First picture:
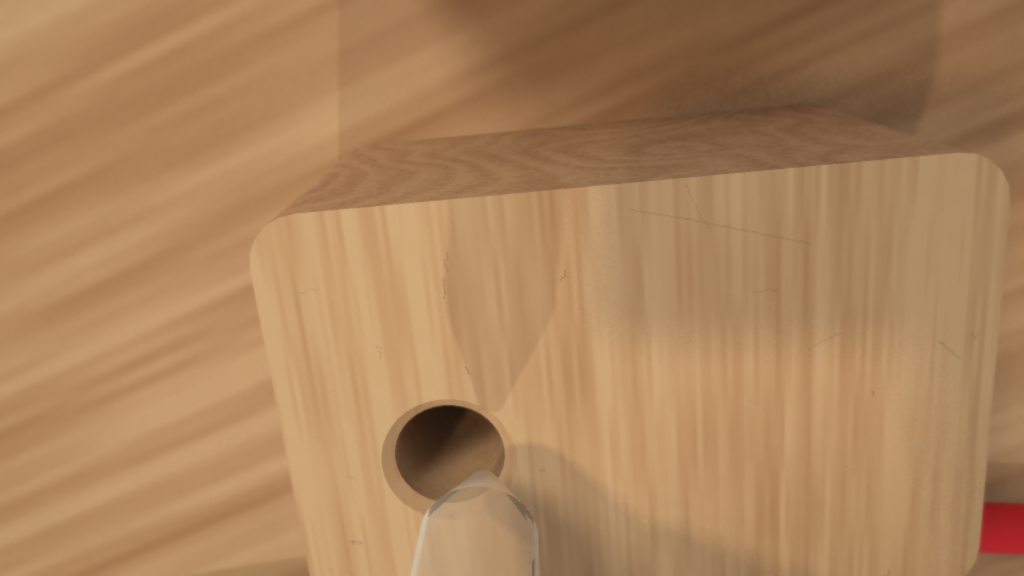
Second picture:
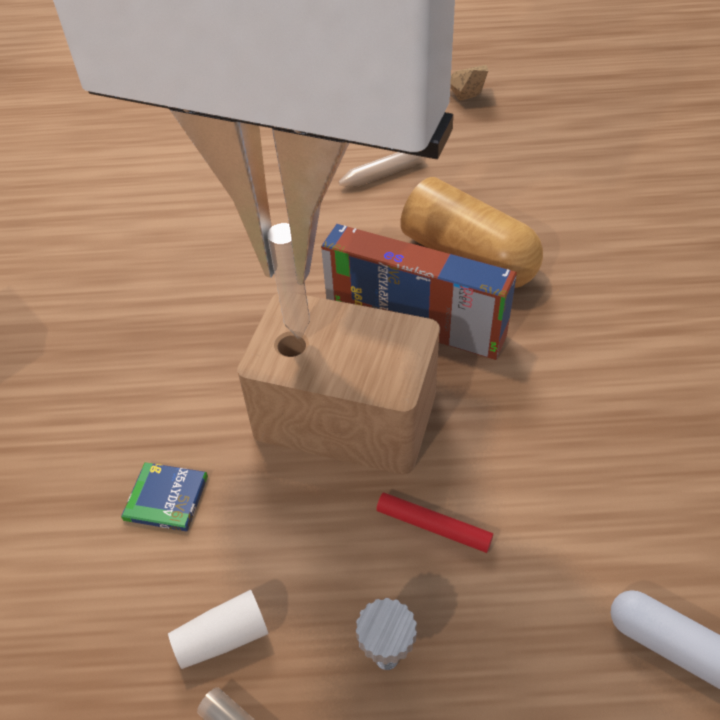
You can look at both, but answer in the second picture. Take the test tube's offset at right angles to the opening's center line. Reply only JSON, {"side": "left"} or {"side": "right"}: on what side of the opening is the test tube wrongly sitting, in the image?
{"side": "right"}

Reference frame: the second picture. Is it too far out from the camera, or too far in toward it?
Too far in toward the camera, 1.3 mm.

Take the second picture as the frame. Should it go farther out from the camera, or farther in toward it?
Farther out from the camera, 1.3 mm.
